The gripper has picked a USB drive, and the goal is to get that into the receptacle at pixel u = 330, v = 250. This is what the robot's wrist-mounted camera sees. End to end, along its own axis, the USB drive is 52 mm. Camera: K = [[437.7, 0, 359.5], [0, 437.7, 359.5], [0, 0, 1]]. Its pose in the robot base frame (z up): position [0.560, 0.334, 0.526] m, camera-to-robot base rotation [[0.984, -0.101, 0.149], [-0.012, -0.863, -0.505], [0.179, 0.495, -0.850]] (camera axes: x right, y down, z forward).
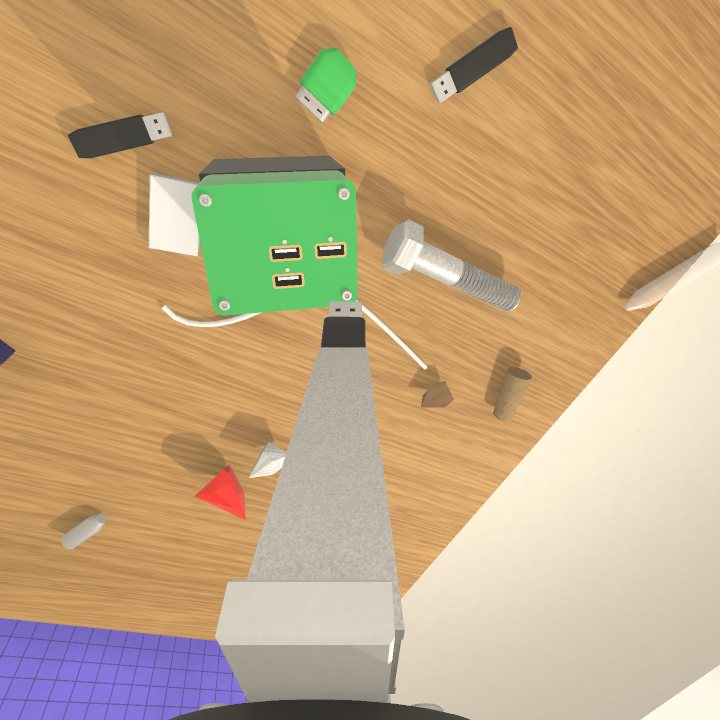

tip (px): (345, 305)
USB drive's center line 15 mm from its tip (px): (344, 330)
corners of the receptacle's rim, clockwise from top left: (317, 246), (344, 244), (344, 254), (317, 256)
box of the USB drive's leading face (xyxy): [329, 300, 361, 311]
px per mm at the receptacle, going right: 2.2
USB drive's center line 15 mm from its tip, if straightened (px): (352, 322)

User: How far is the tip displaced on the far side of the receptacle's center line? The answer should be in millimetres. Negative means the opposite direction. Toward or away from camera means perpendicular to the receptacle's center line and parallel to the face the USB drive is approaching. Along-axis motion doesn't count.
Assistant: 7.4

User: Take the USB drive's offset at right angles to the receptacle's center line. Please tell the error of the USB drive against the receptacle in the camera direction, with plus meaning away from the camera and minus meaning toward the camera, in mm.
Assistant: +7.4 mm

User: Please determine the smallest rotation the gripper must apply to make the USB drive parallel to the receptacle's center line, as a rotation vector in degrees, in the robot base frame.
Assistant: [-12, 11, 0]

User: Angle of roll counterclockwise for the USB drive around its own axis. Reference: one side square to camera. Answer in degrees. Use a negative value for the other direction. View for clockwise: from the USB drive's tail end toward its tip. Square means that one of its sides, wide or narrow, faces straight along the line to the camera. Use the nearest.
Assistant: 4

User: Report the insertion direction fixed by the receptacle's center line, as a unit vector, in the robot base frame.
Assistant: [0.00, 0.00, -1.00]

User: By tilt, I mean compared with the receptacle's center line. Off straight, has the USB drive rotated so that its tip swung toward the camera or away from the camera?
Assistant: Toward the camera

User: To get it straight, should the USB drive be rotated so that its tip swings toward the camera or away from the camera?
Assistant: Away from the camera

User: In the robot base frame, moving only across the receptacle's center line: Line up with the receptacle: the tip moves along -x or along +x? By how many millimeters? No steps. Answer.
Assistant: +x, 0.3 mm

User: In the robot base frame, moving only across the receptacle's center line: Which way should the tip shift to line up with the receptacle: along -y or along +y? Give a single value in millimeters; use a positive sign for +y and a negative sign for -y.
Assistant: 7.9

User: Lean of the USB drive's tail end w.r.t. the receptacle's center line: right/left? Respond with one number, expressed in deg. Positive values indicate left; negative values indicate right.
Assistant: 14

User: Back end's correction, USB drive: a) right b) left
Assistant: a
